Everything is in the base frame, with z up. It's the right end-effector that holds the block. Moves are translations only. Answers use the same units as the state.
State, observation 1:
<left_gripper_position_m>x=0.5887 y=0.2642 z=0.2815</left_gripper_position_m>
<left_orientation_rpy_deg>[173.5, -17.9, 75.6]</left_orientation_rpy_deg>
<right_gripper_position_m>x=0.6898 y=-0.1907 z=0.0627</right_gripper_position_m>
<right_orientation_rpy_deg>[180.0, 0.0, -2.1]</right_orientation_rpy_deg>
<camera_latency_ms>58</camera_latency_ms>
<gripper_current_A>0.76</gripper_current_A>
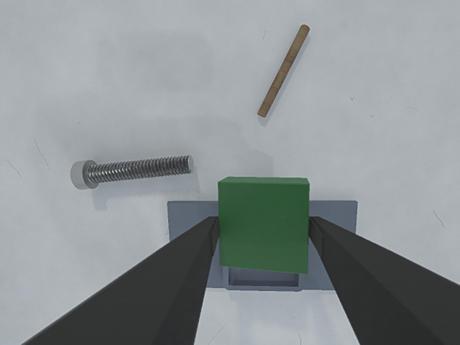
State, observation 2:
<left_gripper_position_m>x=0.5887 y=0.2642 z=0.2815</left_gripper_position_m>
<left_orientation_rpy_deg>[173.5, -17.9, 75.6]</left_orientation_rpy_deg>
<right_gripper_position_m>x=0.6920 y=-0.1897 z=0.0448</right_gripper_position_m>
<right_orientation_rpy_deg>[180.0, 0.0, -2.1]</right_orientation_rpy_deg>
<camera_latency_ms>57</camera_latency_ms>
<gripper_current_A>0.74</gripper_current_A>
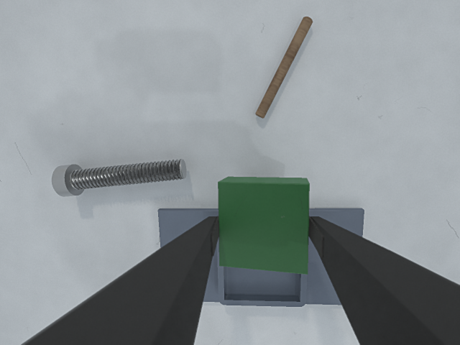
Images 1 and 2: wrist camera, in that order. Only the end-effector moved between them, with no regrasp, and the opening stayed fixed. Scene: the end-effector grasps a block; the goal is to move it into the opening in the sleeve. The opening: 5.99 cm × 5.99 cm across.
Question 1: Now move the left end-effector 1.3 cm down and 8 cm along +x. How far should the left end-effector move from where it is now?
x=0.0800 y=0.0000 z=-0.0130

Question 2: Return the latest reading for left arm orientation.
[173.5, -17.9, 75.6]
